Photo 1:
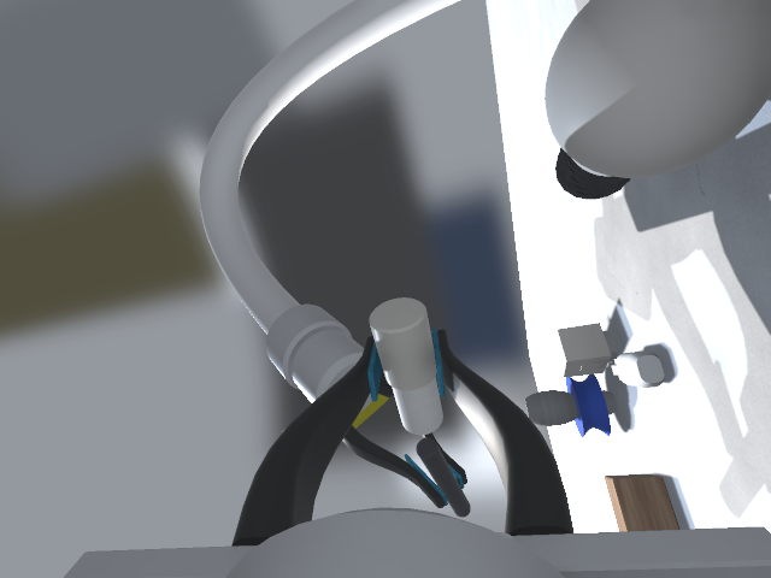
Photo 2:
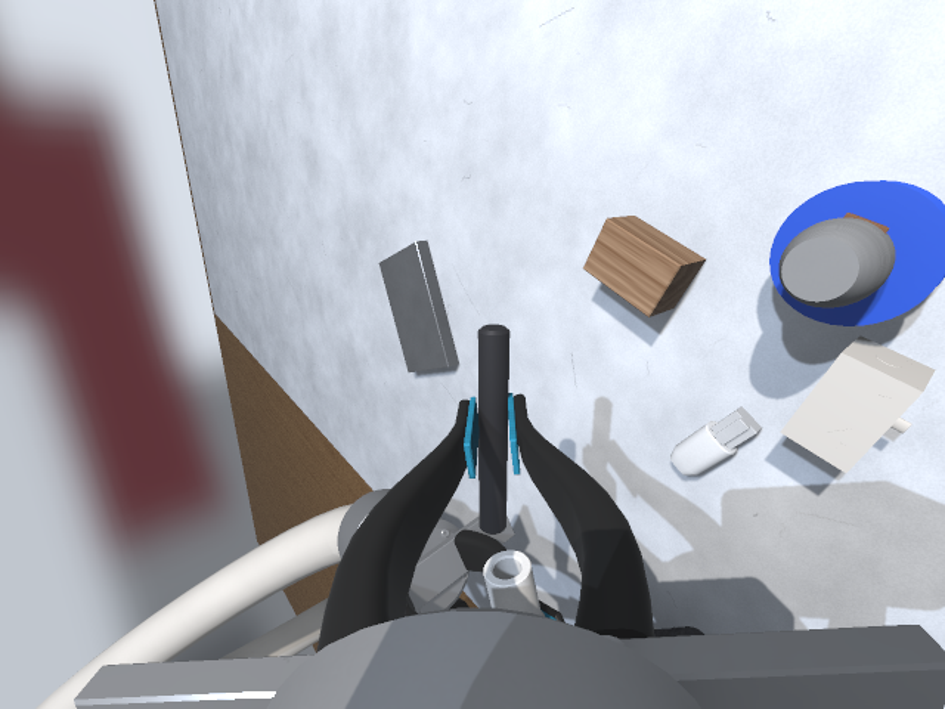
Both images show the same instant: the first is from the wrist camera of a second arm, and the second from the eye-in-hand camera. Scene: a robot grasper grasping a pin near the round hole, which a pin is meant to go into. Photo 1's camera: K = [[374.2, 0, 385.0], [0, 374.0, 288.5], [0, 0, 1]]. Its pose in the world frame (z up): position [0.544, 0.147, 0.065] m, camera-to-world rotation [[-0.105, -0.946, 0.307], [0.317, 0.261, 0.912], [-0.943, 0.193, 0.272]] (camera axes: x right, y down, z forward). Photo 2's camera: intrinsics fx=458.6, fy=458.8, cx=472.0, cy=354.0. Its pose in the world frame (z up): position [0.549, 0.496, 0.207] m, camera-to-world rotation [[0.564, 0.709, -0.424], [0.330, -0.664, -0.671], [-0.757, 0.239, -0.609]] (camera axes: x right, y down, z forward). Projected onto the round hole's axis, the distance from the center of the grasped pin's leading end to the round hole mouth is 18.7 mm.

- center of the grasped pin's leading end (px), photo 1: [425, 446]
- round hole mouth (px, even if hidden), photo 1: [422, 417]
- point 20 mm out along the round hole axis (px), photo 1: [428, 445]
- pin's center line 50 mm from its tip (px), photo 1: [450, 488]
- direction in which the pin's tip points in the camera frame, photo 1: [-0.34, -0.73, -0.60]
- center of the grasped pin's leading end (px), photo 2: [492, 527]
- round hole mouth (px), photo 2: [506, 567]
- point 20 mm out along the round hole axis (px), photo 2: [497, 524]
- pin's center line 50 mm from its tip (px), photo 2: [493, 408]
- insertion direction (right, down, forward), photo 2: [0.20, 0.94, 0.28]
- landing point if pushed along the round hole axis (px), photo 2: [501, 566]
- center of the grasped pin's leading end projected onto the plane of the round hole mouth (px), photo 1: [419, 421]

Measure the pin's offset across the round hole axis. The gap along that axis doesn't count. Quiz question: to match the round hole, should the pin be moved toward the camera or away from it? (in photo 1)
Away from it

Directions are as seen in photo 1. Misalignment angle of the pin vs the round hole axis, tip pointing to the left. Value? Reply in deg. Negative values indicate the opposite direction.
9

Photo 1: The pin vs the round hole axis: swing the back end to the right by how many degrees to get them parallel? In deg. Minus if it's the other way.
-9

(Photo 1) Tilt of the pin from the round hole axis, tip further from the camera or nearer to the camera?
nearer

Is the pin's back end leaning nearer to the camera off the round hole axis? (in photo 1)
no
